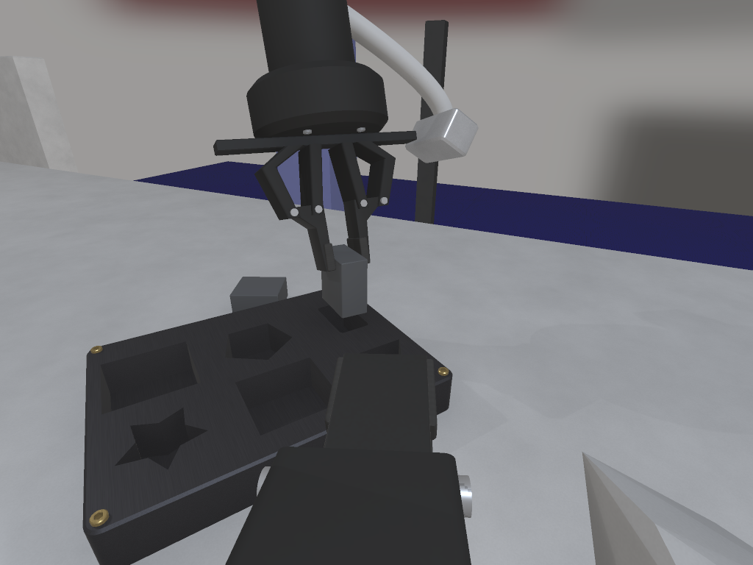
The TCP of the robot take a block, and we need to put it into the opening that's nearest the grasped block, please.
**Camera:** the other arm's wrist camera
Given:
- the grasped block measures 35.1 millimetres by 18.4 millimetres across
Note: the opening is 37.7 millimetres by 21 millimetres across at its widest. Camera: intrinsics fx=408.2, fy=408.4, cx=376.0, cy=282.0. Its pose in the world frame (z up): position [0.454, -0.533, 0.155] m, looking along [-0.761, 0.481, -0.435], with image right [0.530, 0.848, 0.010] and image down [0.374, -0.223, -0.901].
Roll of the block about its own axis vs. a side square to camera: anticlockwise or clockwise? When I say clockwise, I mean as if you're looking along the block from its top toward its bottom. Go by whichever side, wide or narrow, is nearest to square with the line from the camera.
Anticlockwise

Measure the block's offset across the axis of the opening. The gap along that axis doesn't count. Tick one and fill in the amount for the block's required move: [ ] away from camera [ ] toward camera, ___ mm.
Toward camera, 2 mm

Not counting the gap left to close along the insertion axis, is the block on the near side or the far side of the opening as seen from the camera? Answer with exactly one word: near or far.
far

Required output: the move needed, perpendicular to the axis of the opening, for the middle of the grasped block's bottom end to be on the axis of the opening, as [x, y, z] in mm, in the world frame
[1.6, -2.3, 0.0]

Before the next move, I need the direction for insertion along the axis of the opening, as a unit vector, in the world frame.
[0.00, 0.00, -1.00]

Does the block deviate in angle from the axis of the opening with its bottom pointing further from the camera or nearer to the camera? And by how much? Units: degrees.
3 degrees nearer

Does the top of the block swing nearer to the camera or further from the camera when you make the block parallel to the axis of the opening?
Nearer

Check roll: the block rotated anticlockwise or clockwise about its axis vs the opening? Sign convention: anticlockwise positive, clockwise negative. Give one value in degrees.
-3

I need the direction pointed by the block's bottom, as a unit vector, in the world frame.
[0.03, -0.03, -1.00]

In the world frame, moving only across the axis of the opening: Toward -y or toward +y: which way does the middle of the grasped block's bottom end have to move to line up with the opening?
-y

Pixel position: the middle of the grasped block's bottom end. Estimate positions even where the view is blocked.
(343, 305)

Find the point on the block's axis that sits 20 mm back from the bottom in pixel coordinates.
(343, 278)

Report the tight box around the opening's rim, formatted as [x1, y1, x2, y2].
[316, 301, 369, 333]

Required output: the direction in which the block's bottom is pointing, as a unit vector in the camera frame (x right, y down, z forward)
[-0.02, 0.92, 0.39]

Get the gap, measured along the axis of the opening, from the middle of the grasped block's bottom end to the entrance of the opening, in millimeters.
8

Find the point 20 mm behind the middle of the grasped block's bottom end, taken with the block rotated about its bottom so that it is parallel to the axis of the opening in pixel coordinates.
(343, 278)

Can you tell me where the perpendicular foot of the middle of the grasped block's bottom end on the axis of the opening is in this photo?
(341, 306)

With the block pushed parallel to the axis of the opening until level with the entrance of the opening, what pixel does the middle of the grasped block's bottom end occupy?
(344, 314)
